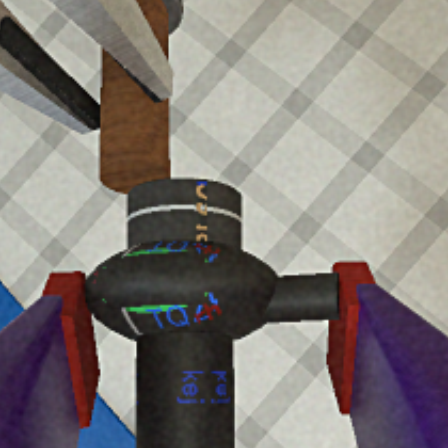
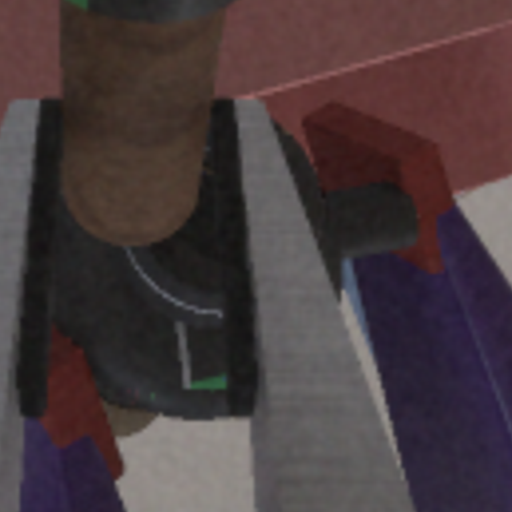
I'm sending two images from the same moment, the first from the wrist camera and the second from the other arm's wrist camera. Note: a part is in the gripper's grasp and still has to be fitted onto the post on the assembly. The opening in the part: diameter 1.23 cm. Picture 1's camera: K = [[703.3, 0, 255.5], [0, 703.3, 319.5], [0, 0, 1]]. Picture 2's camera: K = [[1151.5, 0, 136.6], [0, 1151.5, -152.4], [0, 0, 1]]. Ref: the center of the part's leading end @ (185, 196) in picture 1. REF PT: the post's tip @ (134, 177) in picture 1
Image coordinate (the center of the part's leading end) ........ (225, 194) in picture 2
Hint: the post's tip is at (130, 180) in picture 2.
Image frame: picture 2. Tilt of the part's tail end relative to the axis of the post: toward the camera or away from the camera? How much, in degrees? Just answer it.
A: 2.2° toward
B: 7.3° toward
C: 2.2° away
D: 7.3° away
D
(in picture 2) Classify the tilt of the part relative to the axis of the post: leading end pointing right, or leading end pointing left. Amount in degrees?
Right, 7.7°
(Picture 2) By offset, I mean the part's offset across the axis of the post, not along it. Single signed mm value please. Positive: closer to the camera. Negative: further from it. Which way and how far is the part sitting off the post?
-3.0
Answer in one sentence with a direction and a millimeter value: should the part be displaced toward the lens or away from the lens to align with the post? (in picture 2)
It should be displaced 3.0 mm toward the lens.
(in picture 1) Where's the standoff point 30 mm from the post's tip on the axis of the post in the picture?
(133, 347)
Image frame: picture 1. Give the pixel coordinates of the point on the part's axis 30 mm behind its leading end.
(185, 379)
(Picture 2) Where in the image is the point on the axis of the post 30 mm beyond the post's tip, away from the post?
(121, 322)
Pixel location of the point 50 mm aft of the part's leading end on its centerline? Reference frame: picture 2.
(141, 332)
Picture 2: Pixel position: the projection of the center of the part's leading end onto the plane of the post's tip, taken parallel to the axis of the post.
(231, 164)
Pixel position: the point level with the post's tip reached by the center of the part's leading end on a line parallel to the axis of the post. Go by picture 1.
(184, 167)
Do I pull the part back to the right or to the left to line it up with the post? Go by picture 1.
left
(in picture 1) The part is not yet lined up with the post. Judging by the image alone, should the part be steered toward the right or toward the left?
Toward the left
